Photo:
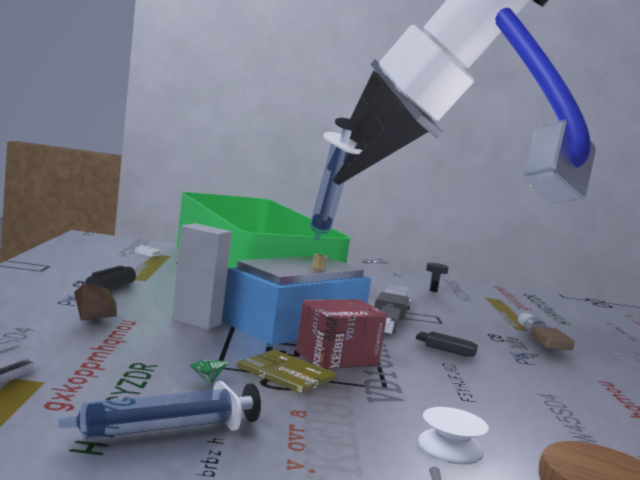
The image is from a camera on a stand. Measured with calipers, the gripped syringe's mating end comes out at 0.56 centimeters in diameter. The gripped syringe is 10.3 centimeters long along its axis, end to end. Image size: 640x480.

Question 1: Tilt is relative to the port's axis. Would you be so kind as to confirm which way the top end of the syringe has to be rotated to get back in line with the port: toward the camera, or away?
Away

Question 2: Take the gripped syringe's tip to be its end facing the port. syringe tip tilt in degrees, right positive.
-6

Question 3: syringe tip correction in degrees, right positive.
6

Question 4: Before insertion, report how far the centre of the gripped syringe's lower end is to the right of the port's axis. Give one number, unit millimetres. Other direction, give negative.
-4.5

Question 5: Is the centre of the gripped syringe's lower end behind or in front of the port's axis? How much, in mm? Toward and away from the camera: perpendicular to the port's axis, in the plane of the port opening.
Unclear from this view: somewhere between 4.0 mm in front and 14.0 mm behind. I'd look again from closer, or from another side.
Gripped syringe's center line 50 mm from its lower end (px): [331, 185]
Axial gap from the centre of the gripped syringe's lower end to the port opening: 12.1 mm
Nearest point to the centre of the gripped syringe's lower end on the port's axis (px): [322, 241]
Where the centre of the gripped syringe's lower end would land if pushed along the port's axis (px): [315, 254]
